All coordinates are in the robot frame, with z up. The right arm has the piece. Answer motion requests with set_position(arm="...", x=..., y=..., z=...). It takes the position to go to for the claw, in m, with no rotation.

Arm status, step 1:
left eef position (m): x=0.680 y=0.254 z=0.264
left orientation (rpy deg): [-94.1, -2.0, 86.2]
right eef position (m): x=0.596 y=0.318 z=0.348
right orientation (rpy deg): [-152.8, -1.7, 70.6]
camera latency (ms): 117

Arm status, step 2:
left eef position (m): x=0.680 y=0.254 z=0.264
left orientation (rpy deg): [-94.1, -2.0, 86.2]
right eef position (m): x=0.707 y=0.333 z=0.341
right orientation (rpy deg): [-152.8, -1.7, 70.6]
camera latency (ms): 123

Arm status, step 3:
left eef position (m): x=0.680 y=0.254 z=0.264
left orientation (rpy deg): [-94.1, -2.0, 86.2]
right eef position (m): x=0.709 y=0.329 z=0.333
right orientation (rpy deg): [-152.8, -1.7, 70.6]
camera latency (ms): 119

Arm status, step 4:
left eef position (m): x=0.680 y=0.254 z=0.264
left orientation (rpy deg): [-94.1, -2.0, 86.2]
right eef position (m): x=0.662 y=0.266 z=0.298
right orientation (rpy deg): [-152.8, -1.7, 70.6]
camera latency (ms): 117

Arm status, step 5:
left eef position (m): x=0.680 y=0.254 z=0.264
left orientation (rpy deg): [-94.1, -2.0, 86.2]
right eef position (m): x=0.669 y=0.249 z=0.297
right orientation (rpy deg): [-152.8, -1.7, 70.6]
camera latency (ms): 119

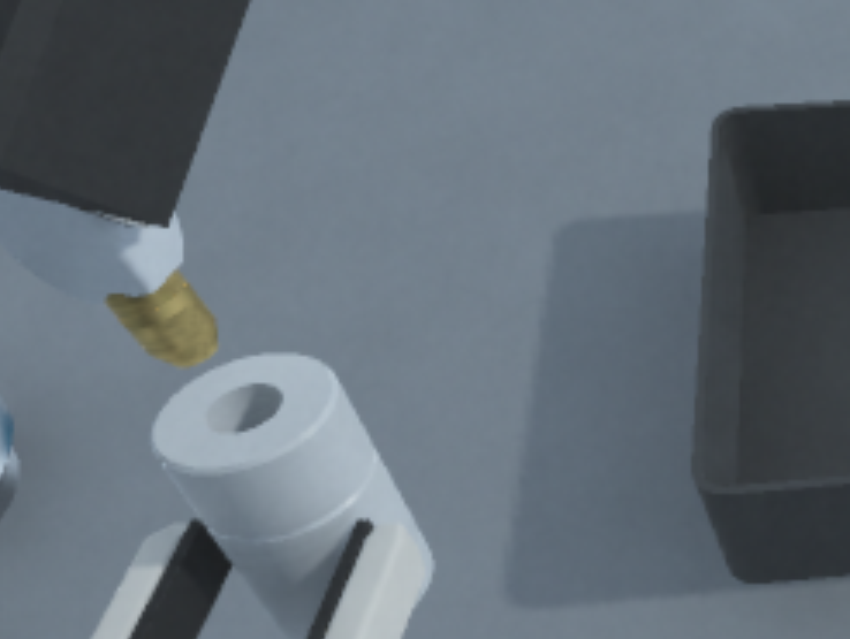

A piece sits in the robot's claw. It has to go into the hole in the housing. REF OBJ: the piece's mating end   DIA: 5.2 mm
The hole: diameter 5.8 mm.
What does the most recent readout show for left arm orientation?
[-94.1, -2.0, 86.2]

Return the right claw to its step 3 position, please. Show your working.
Now at x=0.669 y=0.249 z=0.297
Move by x=0.040 y=0.080 z=0.036
x: 0.669 + 0.040 = 0.709
y: 0.249 + 0.080 = 0.329
z: 0.297 + 0.036 = 0.333
Final answer: set_position(arm="right", x=0.709, y=0.329, z=0.333)
